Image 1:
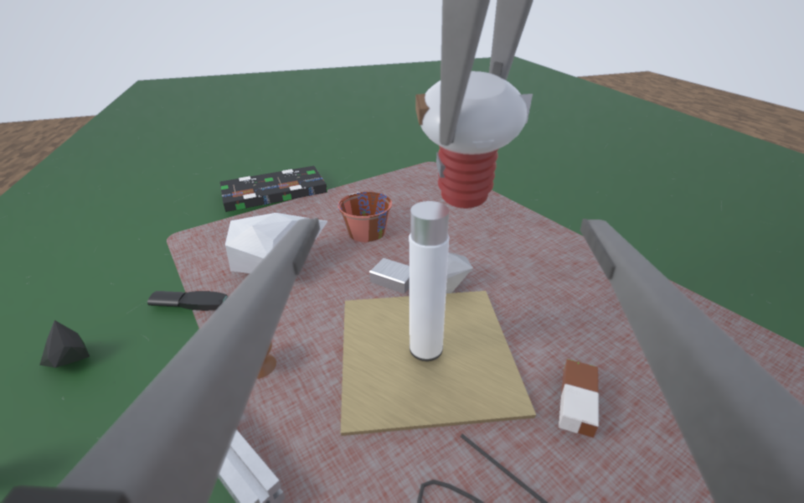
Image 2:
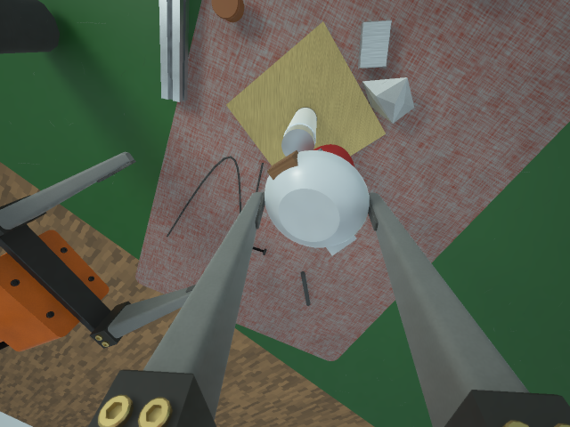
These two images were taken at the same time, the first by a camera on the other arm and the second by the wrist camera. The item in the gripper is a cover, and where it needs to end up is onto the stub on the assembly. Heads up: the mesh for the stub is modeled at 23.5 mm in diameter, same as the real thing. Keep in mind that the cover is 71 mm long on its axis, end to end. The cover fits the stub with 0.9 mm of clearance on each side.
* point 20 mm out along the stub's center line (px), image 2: x=295, y=153
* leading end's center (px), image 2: x=330, y=164
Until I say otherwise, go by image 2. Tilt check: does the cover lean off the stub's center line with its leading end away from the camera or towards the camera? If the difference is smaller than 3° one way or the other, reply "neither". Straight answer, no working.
towards
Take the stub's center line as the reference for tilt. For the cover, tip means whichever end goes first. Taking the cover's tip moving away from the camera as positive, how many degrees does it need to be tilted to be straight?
5°
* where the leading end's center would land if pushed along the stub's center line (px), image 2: x=330, y=163
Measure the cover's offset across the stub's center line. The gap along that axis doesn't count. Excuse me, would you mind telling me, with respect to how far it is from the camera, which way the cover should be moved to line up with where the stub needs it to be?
Nearer the camera
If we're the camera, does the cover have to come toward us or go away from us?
toward us
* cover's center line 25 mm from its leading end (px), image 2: x=324, y=179
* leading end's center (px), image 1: x=464, y=193
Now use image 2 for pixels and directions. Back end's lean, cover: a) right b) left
b
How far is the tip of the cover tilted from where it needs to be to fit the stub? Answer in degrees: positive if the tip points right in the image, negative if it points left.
+11°
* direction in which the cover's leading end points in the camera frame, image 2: [0.30, -0.52, 0.80]
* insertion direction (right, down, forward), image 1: [0.01, 0.83, 0.56]
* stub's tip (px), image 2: x=297, y=145
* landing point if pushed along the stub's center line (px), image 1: x=464, y=198
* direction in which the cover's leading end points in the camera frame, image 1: [0.04, 0.69, 0.72]
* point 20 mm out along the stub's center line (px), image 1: x=430, y=179
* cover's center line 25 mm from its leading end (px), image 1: x=467, y=160
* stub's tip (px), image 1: x=429, y=210
